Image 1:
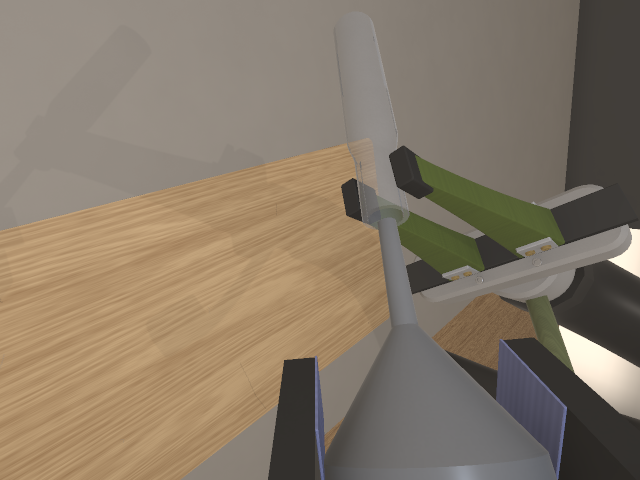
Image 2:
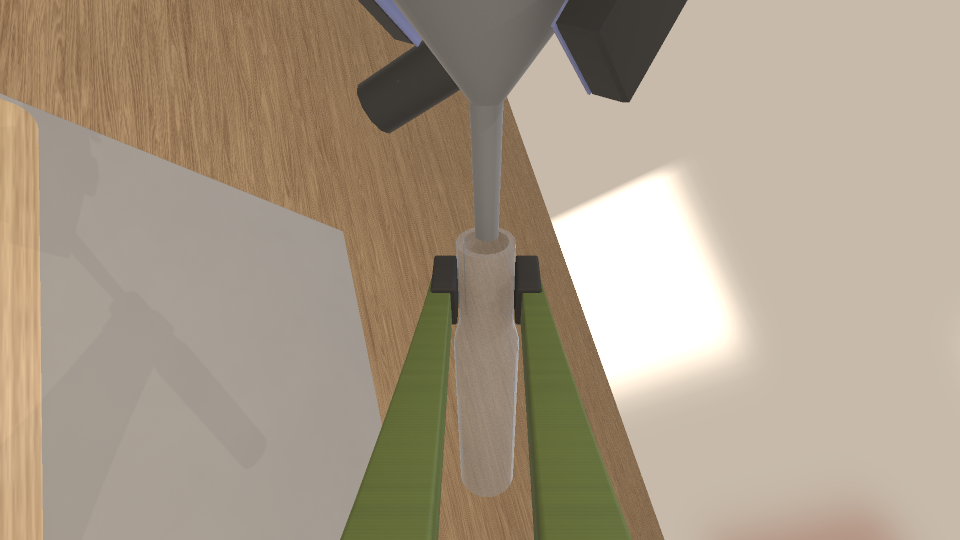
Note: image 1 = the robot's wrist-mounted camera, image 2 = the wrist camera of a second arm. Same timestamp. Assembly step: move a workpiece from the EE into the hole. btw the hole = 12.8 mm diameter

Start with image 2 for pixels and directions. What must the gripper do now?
It's lined up and straight, so guide it straight in.
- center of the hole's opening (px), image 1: (385, 218)
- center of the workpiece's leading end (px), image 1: (386, 222)
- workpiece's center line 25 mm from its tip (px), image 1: (398, 289)
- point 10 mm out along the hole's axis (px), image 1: (390, 242)
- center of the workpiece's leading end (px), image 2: (486, 235)
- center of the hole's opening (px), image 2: (486, 241)
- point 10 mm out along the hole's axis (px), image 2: (485, 209)
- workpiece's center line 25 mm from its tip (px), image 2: (486, 149)
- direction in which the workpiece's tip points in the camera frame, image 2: [0.00, 0.80, 0.60]
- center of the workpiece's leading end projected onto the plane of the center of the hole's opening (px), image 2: (486, 241)
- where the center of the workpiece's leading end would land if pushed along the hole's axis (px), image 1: (385, 217)
